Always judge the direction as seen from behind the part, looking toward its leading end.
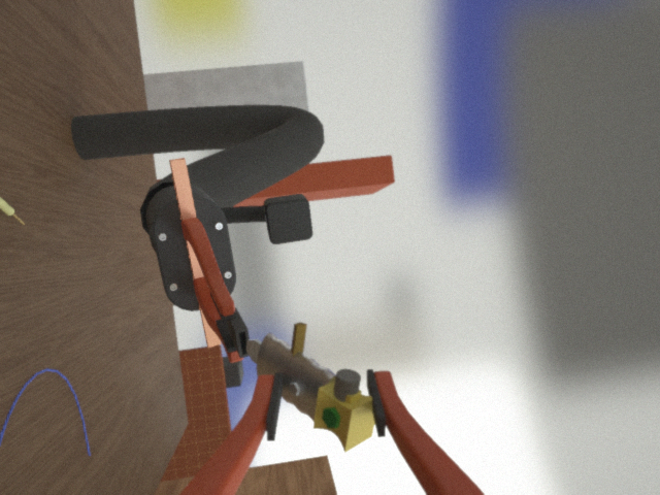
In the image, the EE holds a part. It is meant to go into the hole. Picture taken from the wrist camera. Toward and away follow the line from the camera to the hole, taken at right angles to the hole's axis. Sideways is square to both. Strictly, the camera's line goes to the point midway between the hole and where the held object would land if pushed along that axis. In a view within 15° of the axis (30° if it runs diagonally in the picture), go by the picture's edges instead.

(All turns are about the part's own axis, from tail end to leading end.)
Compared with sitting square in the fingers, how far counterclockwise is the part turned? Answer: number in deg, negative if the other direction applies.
-13
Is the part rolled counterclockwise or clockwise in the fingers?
Clockwise
